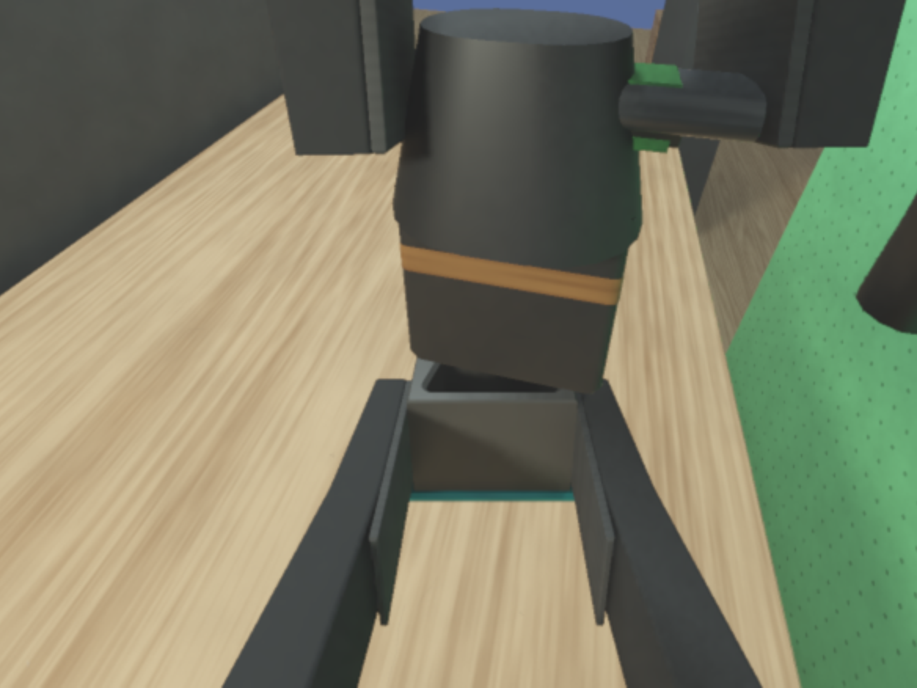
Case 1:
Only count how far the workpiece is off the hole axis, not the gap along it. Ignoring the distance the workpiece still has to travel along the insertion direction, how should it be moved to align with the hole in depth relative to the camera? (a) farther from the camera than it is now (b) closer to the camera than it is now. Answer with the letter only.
a
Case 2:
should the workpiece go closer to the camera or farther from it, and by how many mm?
farther from the camera, 29.2 mm
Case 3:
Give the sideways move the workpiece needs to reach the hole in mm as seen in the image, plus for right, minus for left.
-3.1 mm
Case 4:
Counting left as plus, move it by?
3.1 mm
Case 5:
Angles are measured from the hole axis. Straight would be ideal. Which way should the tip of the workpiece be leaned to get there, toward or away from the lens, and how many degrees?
Toward the lens, 9°
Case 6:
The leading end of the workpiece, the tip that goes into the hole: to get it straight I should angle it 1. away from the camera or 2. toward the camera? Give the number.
2
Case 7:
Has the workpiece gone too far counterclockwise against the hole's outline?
No
